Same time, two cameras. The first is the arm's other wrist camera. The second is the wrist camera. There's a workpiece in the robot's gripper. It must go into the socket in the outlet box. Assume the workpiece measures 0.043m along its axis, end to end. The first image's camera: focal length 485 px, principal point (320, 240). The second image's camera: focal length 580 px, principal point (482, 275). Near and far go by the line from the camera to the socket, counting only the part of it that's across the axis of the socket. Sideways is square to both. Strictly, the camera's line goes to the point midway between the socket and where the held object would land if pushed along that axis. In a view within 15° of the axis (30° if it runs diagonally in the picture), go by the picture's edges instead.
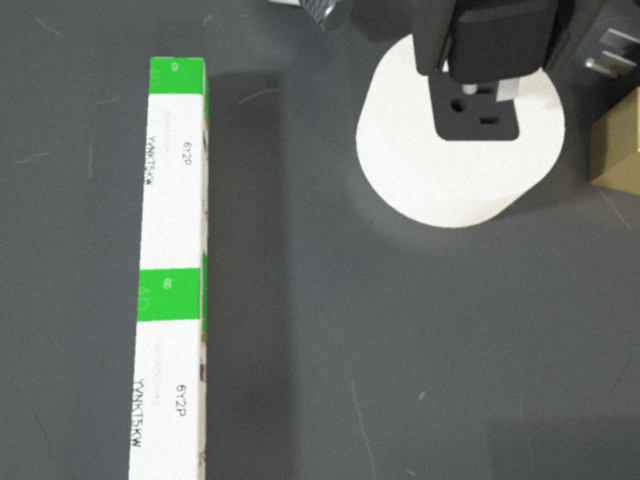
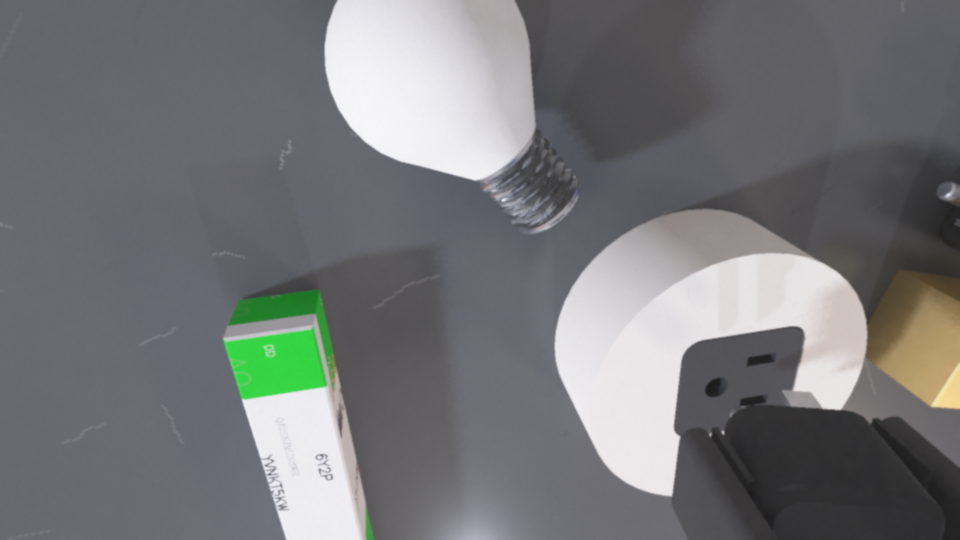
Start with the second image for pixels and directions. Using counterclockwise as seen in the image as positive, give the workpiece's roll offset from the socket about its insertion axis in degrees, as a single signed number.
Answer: -3
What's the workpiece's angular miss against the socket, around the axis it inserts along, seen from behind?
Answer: 3 degrees clockwise
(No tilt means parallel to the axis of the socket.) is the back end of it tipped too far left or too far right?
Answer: left
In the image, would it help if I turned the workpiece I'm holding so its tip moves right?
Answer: No
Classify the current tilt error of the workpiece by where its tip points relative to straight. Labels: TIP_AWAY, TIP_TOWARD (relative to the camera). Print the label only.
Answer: TIP_AWAY
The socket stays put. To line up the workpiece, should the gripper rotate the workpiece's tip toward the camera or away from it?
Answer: Rotate the tip 18° toward the camera.
